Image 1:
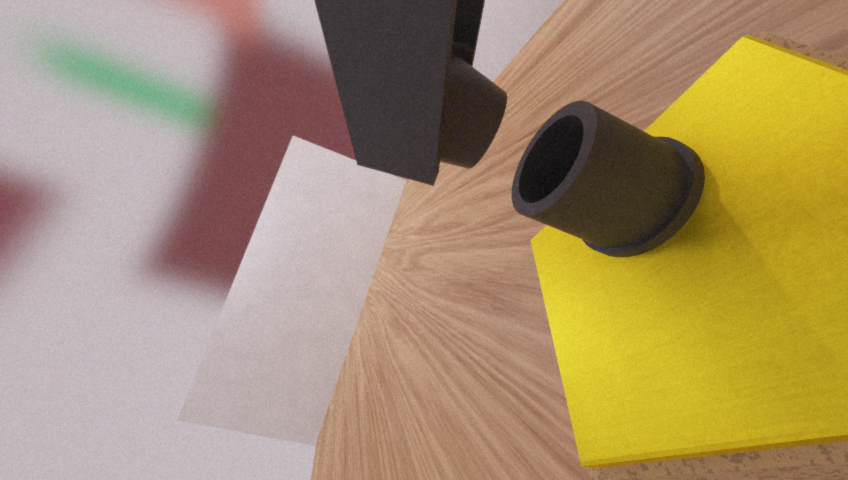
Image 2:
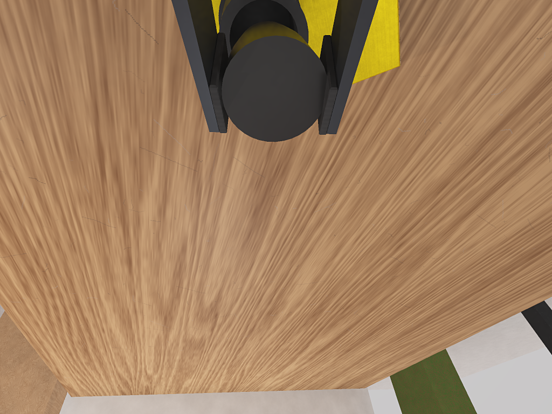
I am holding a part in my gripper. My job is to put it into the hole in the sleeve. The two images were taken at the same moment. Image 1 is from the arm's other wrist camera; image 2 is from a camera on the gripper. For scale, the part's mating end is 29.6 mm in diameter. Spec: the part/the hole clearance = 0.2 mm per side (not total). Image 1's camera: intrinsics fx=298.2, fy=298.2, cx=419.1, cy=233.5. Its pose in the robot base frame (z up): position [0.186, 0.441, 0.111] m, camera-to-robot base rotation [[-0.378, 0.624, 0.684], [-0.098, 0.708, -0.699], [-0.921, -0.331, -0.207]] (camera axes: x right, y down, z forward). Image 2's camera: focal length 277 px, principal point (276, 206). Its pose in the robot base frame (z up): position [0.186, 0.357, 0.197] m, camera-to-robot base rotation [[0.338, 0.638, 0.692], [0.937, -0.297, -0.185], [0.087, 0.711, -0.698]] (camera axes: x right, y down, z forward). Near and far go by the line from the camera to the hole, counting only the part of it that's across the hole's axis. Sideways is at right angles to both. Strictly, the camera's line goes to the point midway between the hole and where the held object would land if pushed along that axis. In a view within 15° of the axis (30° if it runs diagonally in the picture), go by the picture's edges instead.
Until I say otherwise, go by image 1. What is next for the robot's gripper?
It's lined up and straight, so guide it straight in.
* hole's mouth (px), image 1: (546, 160)
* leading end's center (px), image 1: (484, 131)
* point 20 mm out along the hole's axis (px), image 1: (494, 135)
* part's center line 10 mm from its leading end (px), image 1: (455, 118)
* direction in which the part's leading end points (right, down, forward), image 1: [0.92, 0.33, 0.21]
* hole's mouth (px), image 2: (264, 41)
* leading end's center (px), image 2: (268, 59)
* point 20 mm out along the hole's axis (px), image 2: (267, 56)
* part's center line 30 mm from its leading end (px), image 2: (274, 93)
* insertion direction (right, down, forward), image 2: [-0.09, -0.71, 0.70]
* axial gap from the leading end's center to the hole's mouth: 23.7 mm
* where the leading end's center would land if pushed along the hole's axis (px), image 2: (264, 41)
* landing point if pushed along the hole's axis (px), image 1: (547, 160)
